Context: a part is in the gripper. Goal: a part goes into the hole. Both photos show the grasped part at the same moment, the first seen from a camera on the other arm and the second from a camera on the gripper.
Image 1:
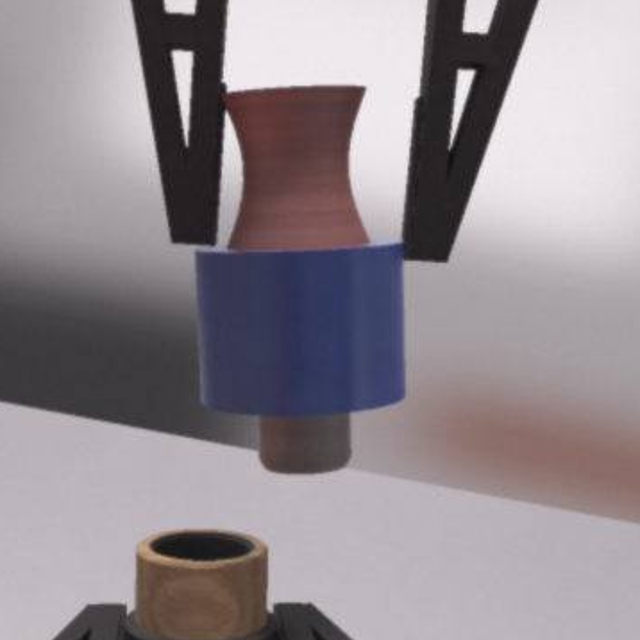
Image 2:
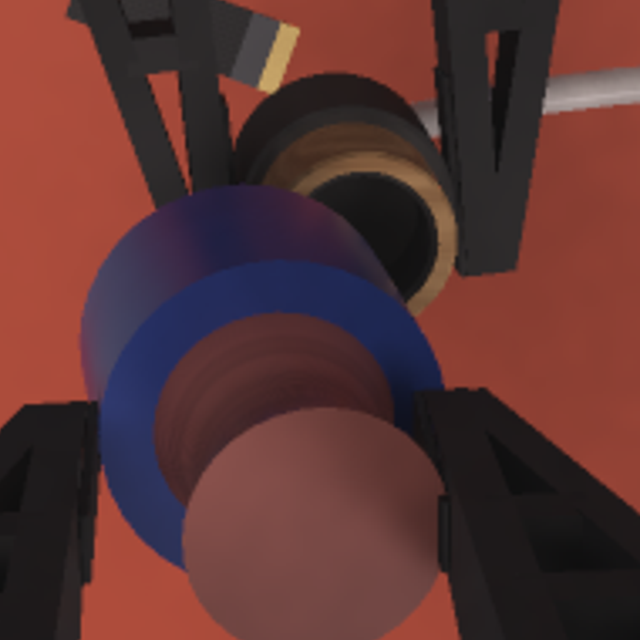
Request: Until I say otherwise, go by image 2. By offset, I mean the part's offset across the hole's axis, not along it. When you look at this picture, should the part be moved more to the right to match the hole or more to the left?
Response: right
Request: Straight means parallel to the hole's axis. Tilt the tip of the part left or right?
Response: Right
